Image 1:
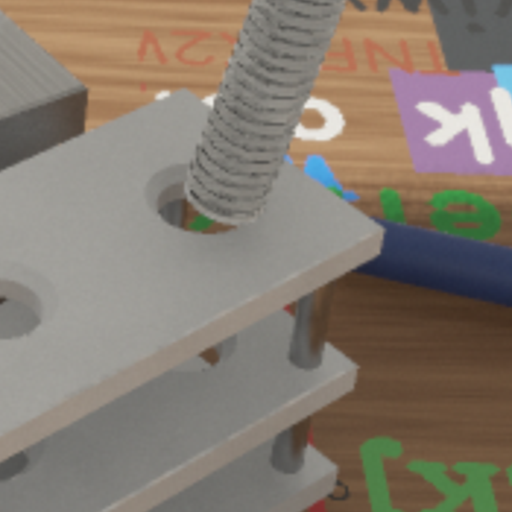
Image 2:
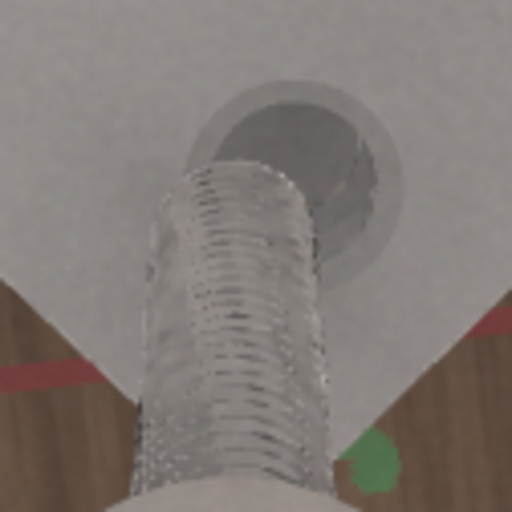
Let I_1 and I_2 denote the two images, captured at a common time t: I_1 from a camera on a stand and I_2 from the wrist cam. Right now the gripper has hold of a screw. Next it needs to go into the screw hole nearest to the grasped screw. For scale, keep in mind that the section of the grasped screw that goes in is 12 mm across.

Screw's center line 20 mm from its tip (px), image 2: (234, 337)
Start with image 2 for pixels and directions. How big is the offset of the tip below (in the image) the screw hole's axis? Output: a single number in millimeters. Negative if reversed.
2.8
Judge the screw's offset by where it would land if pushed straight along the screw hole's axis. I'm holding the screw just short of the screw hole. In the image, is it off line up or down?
down
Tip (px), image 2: (234, 234)
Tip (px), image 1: (222, 198)
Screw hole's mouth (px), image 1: (201, 197)
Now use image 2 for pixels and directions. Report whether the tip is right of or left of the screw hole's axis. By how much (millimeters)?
Left, 4.3 mm
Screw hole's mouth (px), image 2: (293, 189)
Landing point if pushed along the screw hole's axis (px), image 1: (220, 218)
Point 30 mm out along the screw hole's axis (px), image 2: (304, 259)
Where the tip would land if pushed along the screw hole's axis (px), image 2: (234, 226)
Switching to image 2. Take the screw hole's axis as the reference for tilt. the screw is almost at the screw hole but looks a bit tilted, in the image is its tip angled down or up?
its tip is angled up.
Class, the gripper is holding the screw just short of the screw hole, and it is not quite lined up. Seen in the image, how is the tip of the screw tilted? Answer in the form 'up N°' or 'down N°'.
up 10°
